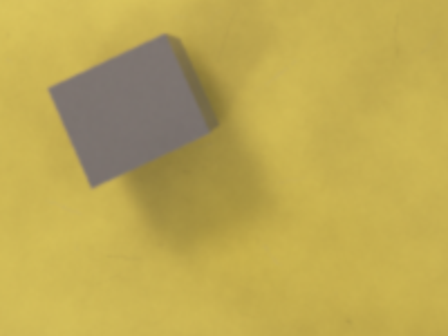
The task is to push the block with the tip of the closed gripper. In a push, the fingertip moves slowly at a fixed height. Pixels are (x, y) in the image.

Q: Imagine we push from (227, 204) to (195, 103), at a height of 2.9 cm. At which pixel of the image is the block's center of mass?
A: (139, 107)

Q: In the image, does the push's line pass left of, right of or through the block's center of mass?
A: Right of it

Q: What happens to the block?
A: It slides, and turns counterclockwise by about 35° (seen from above).
